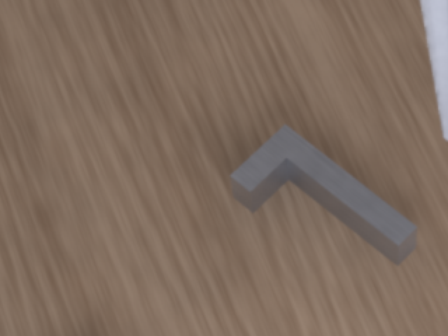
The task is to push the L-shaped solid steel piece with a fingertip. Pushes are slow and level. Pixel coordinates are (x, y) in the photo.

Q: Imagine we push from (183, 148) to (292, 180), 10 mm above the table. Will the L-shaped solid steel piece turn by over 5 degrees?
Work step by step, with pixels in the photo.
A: In the photo, it goes mostly right.
The center of mass is at (322, 190).
The push's line passes through the center of mass.
Pushing right, through the center of mass, slides it with almost no turn.
Answer: No.
